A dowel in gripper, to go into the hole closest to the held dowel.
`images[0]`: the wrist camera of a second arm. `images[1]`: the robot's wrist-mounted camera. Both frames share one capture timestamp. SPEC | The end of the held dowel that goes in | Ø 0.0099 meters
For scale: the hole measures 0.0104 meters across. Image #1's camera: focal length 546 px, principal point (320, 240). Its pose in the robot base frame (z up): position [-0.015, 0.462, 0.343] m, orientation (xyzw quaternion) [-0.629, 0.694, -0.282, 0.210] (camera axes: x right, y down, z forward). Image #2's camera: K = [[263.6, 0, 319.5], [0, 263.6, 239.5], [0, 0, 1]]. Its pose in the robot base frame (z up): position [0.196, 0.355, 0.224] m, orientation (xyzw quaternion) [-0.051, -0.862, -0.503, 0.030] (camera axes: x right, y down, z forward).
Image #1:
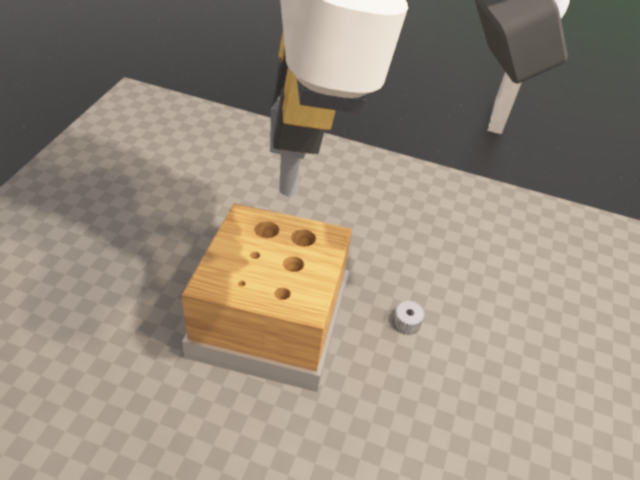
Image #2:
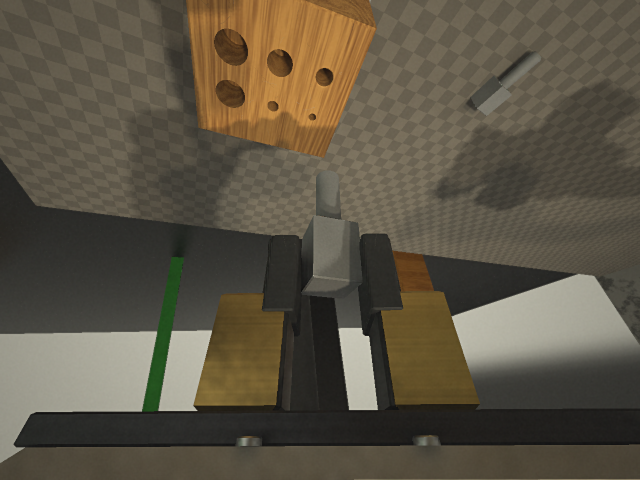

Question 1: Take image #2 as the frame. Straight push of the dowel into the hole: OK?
Yes. It's lined up and straight, so guide it straight in.
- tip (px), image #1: (288, 192)
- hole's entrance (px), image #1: (282, 293)
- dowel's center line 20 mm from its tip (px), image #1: (290, 160)
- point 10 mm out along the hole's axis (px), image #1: (283, 282)
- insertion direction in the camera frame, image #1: [-0.09, 0.73, 0.68]
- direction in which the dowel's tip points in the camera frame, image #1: [-0.09, 0.73, 0.68]
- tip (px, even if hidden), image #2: (327, 176)
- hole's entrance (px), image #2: (324, 77)
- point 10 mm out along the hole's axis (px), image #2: (324, 87)
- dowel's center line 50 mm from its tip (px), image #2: (330, 285)
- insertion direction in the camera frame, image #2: [-0.01, -0.85, 0.52]
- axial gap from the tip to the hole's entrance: 8.0 cm
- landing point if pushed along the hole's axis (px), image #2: (324, 77)
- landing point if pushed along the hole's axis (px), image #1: (282, 293)
